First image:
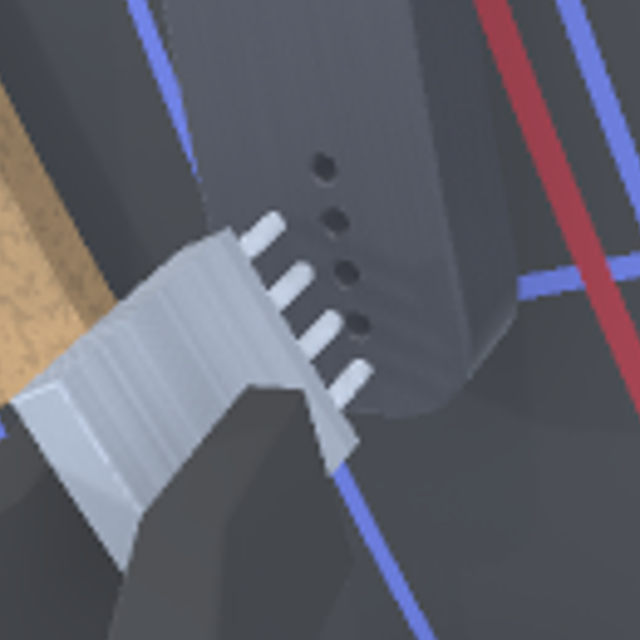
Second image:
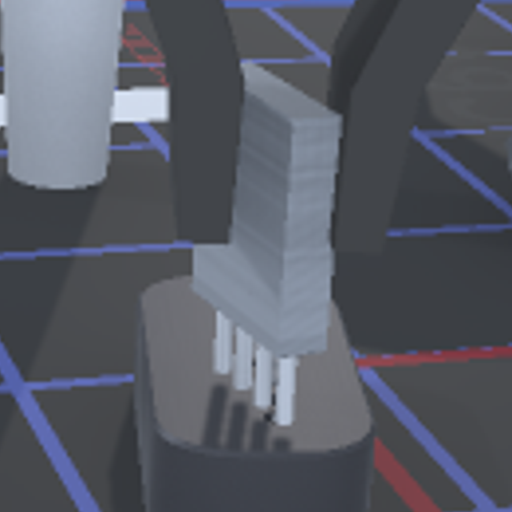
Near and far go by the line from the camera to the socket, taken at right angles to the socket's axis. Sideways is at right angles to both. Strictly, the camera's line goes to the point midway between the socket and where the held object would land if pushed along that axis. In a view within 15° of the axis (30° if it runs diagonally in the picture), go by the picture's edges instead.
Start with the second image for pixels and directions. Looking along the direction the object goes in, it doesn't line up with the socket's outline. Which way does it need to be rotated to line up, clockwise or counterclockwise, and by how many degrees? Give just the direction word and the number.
clockwise 22

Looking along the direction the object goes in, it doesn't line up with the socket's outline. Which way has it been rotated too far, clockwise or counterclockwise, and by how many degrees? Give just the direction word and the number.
counterclockwise 22

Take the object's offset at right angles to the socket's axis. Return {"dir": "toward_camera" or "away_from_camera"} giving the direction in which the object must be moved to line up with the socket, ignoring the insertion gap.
{"dir": "away_from_camera"}

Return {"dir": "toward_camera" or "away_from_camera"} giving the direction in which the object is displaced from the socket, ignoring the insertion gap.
{"dir": "toward_camera"}

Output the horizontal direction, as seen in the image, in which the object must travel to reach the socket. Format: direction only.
right

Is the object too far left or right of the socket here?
left

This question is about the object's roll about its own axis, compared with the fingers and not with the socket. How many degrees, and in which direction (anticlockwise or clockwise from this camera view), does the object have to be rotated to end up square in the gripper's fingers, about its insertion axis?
22°, clockwise
